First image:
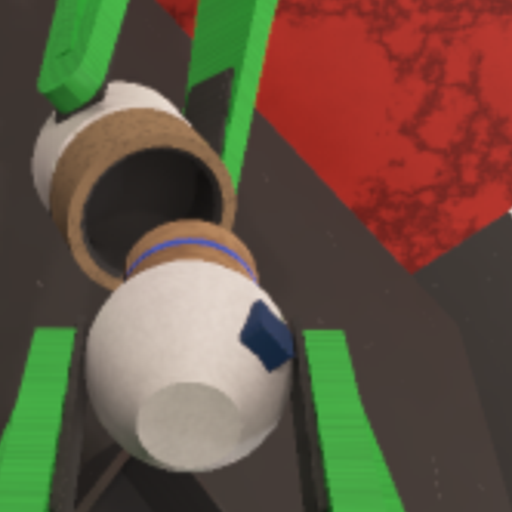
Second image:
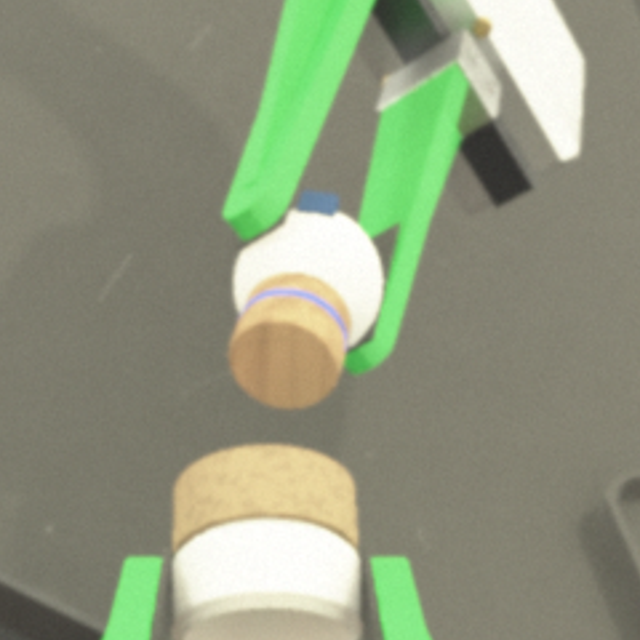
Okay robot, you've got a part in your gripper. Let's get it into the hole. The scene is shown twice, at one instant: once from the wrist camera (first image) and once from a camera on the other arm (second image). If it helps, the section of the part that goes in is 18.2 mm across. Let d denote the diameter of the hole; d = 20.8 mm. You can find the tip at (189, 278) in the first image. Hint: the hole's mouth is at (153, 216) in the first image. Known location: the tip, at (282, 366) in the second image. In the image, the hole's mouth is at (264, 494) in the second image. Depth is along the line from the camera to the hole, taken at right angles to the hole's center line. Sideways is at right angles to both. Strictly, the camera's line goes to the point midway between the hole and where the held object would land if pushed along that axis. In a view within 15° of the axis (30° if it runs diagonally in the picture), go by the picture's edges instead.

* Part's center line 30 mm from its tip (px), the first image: (189, 400)
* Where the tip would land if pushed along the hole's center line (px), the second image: (286, 495)
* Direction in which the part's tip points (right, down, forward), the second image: [-0.20, 0.74, -0.64]
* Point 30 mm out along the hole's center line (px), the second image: (261, 334)

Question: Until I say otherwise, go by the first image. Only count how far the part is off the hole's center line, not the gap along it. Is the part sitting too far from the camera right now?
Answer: No
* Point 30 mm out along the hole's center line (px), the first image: (222, 310)
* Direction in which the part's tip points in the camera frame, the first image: [-0.01, -0.53, 0.85]

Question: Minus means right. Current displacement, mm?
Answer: 0.9 mm

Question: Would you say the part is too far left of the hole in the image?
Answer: Yes
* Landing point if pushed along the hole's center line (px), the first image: (137, 205)

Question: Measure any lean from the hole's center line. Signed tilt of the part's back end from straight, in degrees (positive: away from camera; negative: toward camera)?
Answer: -11°

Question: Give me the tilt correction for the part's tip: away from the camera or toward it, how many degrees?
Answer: Toward the camera, 11°

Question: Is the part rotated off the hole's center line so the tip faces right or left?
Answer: Right

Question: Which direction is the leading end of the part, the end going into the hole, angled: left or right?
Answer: right
